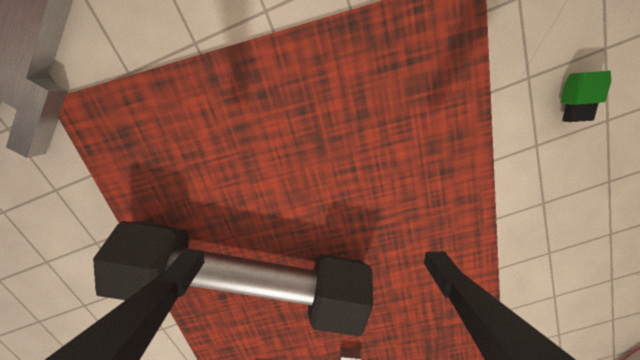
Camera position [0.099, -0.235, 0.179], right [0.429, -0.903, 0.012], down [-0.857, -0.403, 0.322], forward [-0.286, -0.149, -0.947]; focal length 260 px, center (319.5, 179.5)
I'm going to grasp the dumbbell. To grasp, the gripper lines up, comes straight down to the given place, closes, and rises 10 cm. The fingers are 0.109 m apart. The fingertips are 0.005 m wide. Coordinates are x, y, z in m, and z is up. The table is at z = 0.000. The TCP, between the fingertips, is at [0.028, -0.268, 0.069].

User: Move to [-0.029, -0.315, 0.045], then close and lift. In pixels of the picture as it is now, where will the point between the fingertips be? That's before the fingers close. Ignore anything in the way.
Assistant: [342, 326]

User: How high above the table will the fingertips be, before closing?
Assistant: 0.045 m

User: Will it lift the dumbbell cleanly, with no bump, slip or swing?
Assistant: No

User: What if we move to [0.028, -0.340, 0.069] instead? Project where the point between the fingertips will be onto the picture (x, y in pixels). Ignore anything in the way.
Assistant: [436, 305]

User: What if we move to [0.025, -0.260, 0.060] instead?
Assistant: [299, 245]

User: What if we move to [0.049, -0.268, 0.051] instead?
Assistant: [331, 207]

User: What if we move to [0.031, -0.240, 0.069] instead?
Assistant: [265, 231]

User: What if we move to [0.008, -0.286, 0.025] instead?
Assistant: [328, 250]

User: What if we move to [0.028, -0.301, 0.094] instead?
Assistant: [384, 320]

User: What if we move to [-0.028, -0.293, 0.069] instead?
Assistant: [313, 348]

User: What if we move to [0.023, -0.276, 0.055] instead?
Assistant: [325, 253]
